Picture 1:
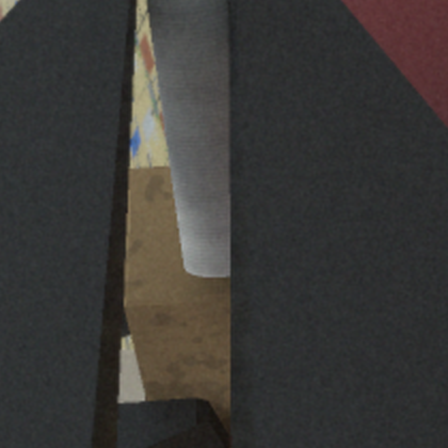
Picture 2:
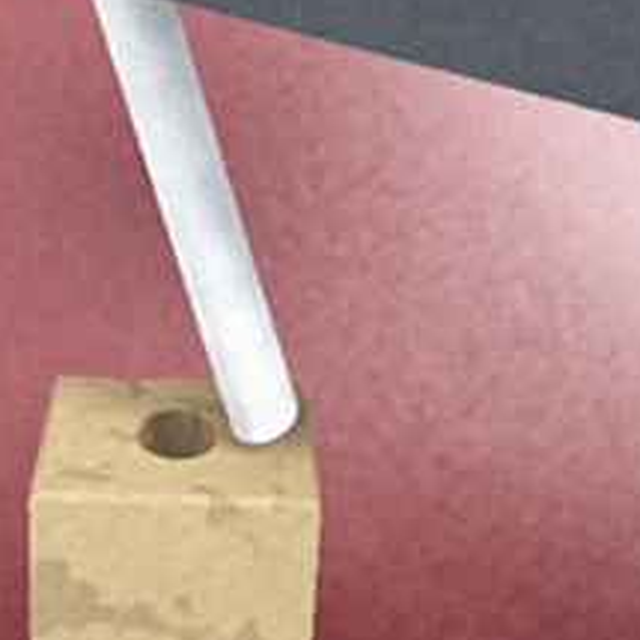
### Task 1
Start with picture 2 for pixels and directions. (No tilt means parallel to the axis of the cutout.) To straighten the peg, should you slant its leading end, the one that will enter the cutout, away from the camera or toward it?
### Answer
toward
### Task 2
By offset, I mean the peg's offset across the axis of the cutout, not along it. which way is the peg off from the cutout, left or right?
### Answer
right
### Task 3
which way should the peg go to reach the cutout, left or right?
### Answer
left
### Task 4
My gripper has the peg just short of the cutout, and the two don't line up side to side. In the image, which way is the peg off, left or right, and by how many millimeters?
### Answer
Right, 4.8 mm
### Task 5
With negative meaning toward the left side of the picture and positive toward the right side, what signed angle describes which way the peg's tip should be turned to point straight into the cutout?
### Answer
-19°
